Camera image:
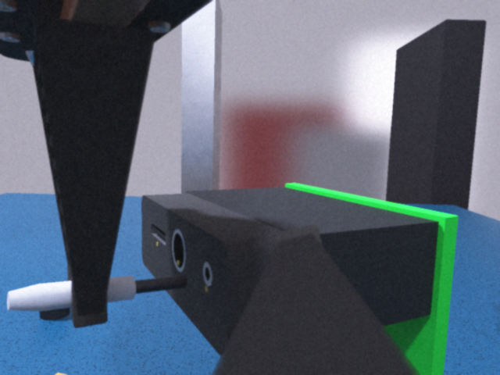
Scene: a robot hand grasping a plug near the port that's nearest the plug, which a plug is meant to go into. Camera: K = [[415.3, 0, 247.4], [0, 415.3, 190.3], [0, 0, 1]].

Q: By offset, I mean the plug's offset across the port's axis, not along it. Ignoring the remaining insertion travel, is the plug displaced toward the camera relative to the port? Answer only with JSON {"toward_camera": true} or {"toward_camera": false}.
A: {"toward_camera": false}
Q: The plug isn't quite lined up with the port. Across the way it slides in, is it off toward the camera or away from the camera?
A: away
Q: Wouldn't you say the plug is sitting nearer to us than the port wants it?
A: No
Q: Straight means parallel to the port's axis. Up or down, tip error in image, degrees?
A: Down 2°
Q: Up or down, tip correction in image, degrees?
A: Up 2°
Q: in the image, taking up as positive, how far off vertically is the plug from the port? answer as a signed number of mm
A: -1.4 mm
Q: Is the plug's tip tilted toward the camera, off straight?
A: No.
